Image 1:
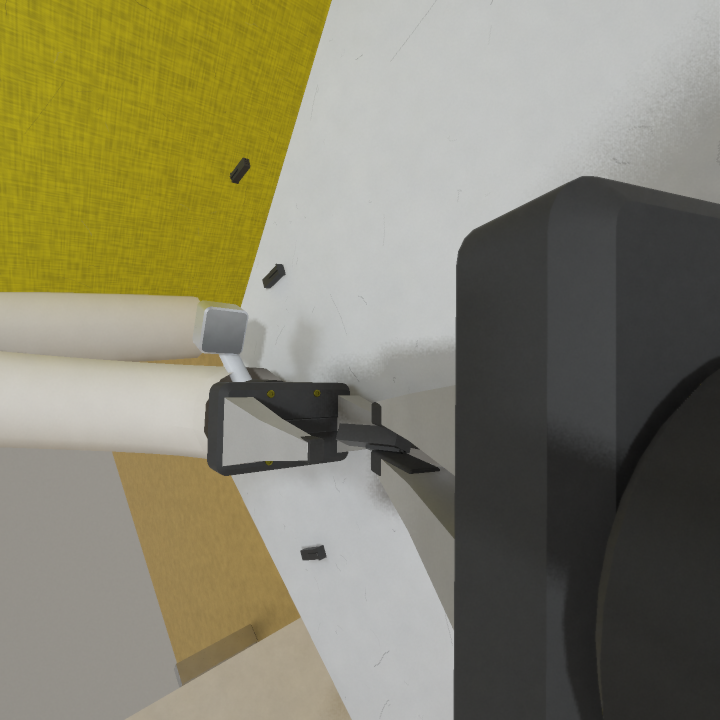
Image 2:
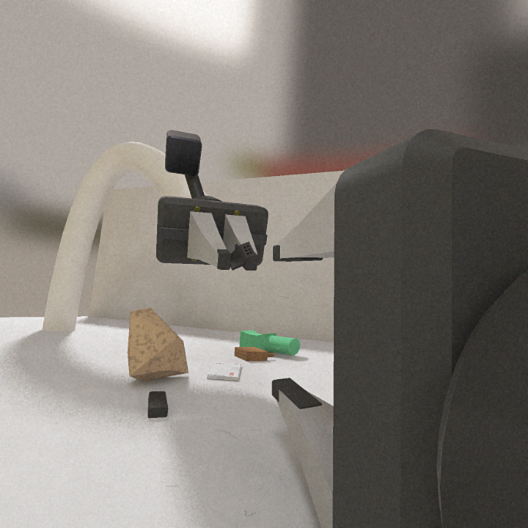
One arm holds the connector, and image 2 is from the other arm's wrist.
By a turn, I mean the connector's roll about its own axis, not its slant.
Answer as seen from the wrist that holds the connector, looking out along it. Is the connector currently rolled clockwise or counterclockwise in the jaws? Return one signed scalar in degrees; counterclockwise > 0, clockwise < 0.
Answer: -24.6

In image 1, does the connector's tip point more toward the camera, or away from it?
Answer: Away
